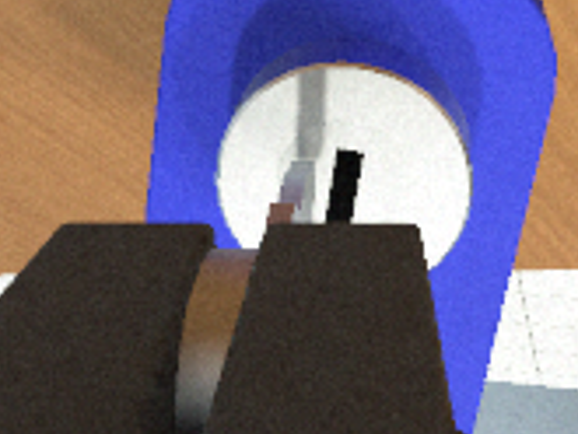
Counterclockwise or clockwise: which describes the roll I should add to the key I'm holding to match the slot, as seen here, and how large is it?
Clockwise, 11°.

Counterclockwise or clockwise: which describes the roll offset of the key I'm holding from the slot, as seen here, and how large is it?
Counterclockwise, 11°.

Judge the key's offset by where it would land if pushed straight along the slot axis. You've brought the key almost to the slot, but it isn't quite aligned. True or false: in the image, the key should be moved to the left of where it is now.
False

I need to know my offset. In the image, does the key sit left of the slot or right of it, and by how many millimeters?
Left of it, 3.9 mm

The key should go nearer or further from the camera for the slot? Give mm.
Further, 1.4 mm.

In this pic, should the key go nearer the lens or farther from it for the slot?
Farther

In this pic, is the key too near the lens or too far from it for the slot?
Too near
